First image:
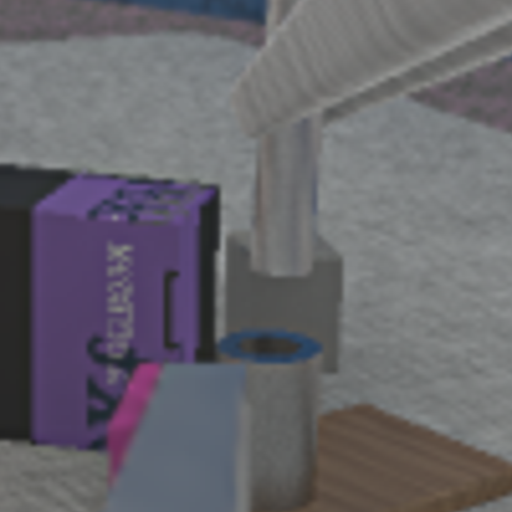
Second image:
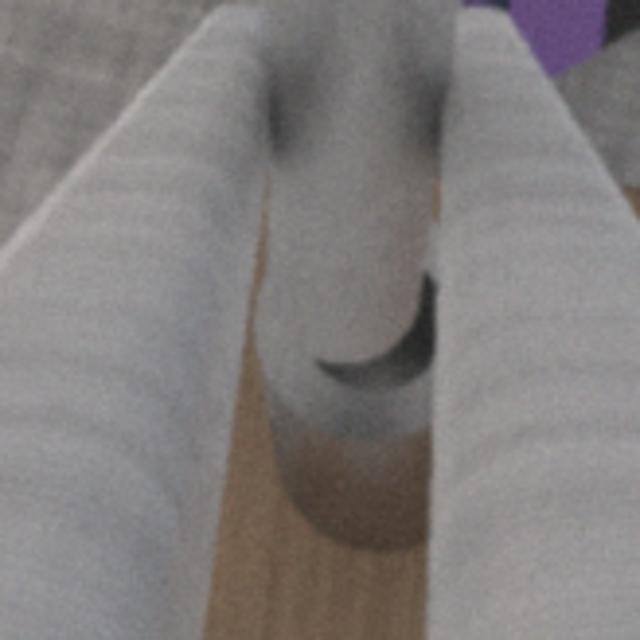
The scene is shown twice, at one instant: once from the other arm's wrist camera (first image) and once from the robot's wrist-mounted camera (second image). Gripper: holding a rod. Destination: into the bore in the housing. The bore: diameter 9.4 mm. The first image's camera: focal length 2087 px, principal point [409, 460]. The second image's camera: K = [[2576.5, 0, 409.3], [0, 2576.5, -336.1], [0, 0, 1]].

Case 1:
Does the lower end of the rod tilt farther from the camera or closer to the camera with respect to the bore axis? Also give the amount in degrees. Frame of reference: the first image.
3° closer
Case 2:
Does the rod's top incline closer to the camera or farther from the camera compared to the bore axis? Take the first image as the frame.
farther
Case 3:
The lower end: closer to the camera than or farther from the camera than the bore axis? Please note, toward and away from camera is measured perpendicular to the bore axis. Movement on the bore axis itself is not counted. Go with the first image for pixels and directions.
closer
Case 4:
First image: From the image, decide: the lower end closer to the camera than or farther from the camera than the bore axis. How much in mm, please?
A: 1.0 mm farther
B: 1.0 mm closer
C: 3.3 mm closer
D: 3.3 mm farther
C
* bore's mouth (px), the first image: [269, 346]
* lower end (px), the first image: [279, 268]
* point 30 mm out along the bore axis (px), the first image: [275, 146]
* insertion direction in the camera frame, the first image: [-0.06, 0.93, 0.37]
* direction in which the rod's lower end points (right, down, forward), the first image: [-0.10, 0.94, 0.32]
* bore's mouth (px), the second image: [375, 320]
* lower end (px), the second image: [343, 289]
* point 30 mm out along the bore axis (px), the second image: [362, 116]
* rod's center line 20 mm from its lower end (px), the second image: [354, 145]
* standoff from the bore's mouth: 13.0 mm
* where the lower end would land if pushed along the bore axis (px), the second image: [350, 367]
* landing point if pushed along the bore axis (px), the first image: [276, 353]
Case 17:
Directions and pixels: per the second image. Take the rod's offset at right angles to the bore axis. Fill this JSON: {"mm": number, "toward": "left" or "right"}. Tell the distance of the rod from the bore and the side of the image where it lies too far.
{"mm": 1.8, "toward": "left"}
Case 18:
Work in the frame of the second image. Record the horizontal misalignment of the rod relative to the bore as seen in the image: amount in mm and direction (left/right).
1.8 mm left
